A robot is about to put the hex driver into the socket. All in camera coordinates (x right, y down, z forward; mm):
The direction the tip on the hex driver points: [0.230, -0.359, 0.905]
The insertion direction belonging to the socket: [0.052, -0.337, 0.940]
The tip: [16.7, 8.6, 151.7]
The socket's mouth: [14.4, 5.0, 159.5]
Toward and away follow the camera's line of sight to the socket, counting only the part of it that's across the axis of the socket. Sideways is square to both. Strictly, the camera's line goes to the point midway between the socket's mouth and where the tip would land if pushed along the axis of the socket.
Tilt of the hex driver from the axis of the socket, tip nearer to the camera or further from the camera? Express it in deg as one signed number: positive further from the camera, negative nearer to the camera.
0

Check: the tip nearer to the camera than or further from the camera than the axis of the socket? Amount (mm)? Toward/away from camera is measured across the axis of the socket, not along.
1.1 mm further

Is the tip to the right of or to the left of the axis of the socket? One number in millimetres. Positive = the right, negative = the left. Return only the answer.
+2.6

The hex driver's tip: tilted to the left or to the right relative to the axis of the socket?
right
